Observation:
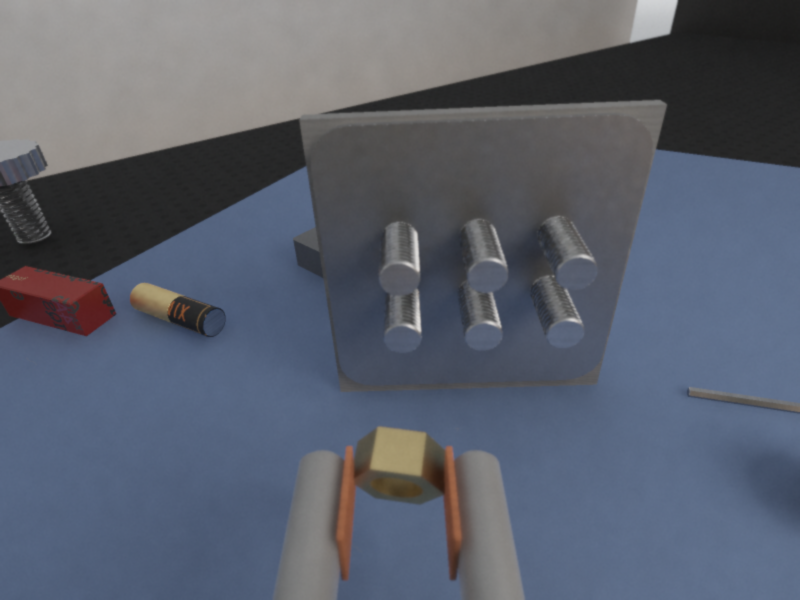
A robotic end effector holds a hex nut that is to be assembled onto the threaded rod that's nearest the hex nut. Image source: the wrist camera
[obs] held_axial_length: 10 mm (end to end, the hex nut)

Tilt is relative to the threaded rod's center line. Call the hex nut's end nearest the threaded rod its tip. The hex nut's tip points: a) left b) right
b
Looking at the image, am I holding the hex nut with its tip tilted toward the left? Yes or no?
No
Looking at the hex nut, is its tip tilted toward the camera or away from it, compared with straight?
toward
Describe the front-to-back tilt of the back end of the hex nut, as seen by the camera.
Leaning away from the camera
